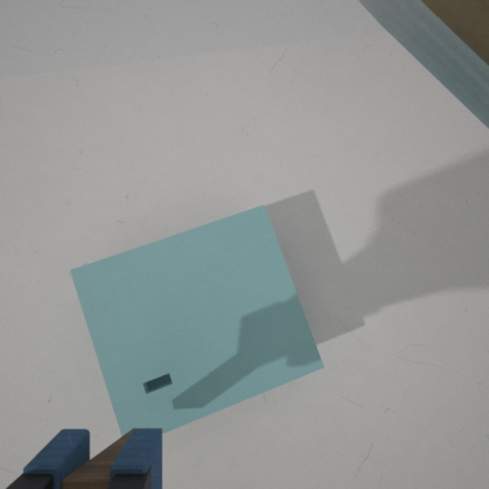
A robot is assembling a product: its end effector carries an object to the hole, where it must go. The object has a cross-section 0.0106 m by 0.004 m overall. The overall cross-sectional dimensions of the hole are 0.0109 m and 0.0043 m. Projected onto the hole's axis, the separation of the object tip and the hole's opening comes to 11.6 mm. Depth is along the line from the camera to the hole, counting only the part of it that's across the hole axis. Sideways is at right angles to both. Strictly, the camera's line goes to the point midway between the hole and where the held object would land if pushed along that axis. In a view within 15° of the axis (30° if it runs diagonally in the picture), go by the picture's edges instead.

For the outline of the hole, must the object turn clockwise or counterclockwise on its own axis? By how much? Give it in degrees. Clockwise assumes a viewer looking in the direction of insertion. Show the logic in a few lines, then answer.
Across its tip, its midline runs from [147, 440] to [148, 428]
Matched to the hole, that would run from [149, 440] to [146, 428]
So it's rolled about 20° clockwise
So: Counterclockwise, 20°

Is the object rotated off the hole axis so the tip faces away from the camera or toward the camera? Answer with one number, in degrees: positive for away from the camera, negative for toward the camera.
9

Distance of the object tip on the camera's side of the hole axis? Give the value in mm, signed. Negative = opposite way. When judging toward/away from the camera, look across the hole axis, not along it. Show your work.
Tip at [147, 434], hole at [157, 383]
Gap along the axis ≈ 11.6 mm
Pushed straight in, it lands at [154, 420]
Its miss has a component of 34.1 px away from the camera
Scale that way ≈ 2.66 px/mm
Offset = 34.1 / 2.66 = 12.8 mm
So: -12.8

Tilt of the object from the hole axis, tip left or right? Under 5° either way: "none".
Right
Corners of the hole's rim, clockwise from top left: [142, 383], [169, 373], [172, 383], [146, 394]
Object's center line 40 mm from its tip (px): [101, 476]
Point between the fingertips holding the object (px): [111, 466]
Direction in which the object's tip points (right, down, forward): [-0.01, 0.32, 0.95]
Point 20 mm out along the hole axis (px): [146, 402]
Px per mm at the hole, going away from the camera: 2.6
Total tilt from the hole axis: 13°
